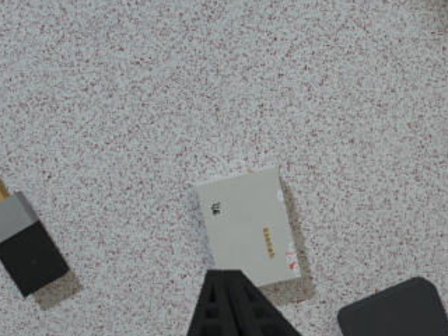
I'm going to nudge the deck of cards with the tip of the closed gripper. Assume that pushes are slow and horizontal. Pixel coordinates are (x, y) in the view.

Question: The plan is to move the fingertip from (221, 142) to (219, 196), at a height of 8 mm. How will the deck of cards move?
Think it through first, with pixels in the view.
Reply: In the view, it goes mostly down.
The center of mass is at (247, 229).
The push's line passes left of the center of mass.
Pushing down, left of the center of mass, turns it counterclockwise.
Answer: It slides, and turns counterclockwise by about 10° (seen from above).
